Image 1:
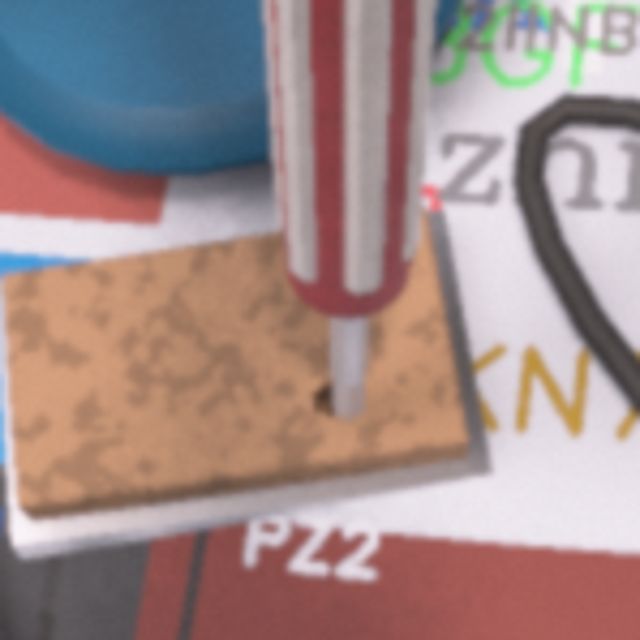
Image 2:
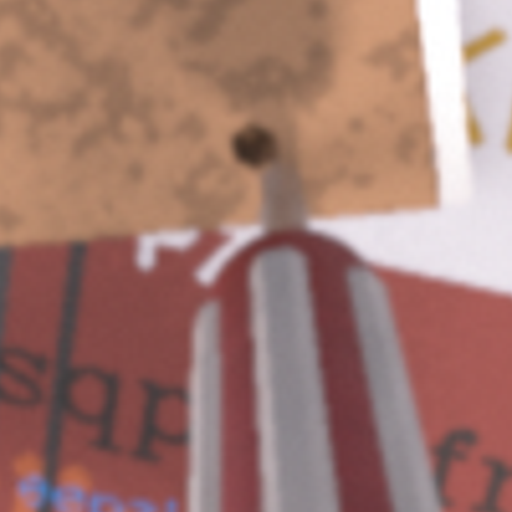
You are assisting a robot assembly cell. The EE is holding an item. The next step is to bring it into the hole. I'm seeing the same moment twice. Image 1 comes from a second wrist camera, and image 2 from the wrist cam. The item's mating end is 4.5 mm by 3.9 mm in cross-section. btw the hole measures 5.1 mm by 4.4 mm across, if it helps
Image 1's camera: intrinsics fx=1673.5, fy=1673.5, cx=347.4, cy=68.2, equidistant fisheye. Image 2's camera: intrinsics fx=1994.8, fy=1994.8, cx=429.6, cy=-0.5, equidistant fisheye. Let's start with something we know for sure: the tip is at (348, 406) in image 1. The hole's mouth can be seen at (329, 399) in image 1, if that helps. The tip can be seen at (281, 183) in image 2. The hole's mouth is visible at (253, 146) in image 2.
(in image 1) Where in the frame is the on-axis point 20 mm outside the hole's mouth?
(314, 349)
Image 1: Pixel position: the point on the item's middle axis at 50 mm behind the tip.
(348, 200)
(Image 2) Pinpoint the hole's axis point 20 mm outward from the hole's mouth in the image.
(239, 235)
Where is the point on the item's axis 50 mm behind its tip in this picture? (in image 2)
(302, 378)
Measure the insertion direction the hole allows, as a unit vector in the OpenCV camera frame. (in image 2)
[-0.02, -0.33, 0.95]
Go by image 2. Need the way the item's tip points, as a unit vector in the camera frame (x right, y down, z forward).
[-0.10, -0.19, 0.98]
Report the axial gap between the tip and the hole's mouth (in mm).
3.7 mm
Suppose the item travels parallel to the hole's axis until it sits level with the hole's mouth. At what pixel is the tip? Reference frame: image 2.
(282, 168)
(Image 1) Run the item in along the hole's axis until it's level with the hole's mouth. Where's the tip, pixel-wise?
(350, 414)
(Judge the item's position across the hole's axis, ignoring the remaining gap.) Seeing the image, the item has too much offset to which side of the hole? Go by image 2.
The right
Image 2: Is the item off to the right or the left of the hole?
It's off to the right.
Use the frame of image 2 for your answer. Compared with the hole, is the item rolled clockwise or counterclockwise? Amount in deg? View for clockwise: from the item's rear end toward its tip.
Unclear from this view: somewhere between 22 degrees clockwise and 6 degrees counterclockwise. A closer look or another angle would help.
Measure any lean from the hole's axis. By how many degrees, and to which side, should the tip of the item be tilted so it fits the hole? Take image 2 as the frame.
4° to the right
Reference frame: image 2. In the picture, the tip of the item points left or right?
left
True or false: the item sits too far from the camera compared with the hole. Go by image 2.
True
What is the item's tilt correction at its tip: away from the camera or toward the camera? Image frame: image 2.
The tip needs 8° toward the camera.
